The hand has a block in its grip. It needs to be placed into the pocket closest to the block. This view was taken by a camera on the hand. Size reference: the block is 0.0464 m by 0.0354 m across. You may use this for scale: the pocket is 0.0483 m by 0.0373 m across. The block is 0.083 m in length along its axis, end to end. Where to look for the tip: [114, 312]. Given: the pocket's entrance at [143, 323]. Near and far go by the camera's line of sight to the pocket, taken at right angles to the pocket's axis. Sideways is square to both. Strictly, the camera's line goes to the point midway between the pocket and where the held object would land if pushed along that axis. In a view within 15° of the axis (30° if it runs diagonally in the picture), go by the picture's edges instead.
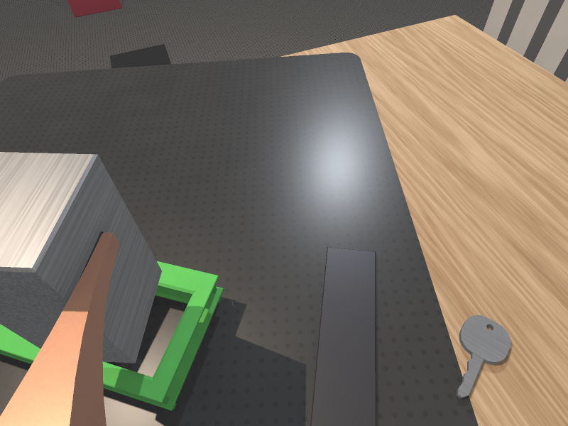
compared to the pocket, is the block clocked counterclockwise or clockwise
counterclockwise
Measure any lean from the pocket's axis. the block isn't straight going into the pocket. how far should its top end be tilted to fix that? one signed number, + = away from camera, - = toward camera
+2°
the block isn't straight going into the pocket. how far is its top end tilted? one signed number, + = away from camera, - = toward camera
-2°
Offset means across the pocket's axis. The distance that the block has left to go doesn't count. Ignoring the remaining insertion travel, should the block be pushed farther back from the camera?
Yes.
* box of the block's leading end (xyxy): [61, 270, 160, 361]
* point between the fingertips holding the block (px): [57, 236]
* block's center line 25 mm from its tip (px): [92, 289]
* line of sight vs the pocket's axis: 32 degrees
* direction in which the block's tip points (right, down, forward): [0.01, 0.62, 0.78]
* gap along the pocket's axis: 30.1 mm
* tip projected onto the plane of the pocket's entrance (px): [137, 335]
